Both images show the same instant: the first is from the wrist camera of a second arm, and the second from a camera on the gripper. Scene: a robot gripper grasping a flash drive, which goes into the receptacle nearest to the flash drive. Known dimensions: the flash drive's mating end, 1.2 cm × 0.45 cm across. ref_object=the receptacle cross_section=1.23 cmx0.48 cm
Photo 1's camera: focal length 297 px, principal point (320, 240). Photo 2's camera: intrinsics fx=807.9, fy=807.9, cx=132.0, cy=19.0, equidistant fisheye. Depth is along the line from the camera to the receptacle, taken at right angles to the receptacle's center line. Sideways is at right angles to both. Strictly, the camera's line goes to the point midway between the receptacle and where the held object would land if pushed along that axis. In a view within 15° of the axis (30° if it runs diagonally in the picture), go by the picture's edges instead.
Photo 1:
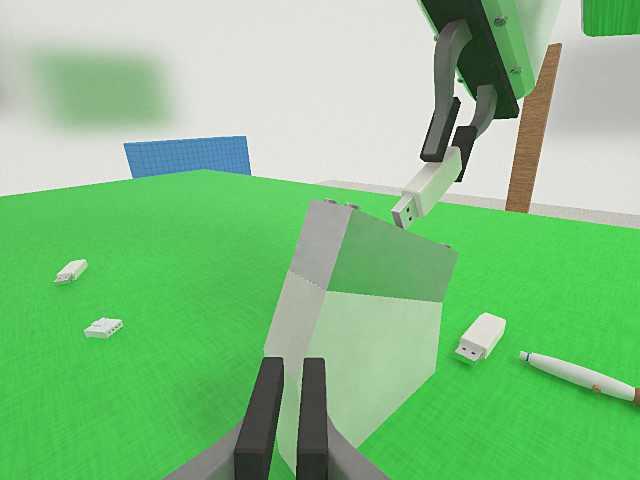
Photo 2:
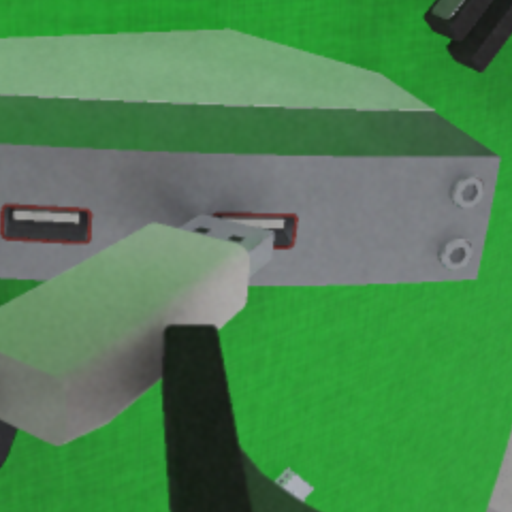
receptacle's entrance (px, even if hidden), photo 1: (389, 227)
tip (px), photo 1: (397, 221)
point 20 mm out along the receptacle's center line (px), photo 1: (404, 183)
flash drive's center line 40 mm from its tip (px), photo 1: (443, 169)
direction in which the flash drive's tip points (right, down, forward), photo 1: [-0.66, 0.66, -0.36]
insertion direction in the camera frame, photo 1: [-0.30, 0.95, 0.05]
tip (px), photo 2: (236, 236)
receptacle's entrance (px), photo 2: (253, 231)
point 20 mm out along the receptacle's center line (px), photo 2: (281, 293)
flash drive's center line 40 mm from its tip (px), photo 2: (67, 354)
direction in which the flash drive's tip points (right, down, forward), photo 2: [0.55, -0.10, 0.83]
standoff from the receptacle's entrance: 3.5 mm
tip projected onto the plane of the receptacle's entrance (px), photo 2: (232, 226)
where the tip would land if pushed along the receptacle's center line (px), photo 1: (395, 229)
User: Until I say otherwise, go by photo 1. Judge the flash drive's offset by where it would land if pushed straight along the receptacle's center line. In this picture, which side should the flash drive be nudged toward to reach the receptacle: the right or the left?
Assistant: It should be nudged toward the left.
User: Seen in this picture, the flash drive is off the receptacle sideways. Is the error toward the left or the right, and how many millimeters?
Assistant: Toward the right, 2.5 mm
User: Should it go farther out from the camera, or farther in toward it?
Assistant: Farther in toward the camera, 2.3 mm.
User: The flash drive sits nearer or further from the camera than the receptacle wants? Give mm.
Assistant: Further, 2.3 mm.
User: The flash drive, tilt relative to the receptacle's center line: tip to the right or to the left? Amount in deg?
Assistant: left, 19°
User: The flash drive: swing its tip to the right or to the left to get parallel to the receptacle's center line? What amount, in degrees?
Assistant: right, 19°
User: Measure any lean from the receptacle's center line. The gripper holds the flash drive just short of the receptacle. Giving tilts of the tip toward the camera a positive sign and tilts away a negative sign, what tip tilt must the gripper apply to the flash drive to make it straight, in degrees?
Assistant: -31°
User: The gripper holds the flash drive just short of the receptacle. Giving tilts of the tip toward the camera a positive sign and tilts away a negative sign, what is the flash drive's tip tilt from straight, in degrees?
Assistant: +31°
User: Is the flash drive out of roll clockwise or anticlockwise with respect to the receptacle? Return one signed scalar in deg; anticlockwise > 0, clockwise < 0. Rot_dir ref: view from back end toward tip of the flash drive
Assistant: 2
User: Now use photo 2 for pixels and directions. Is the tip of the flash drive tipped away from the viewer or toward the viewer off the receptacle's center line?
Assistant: away
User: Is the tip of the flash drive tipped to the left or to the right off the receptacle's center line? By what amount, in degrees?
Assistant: right, 31°
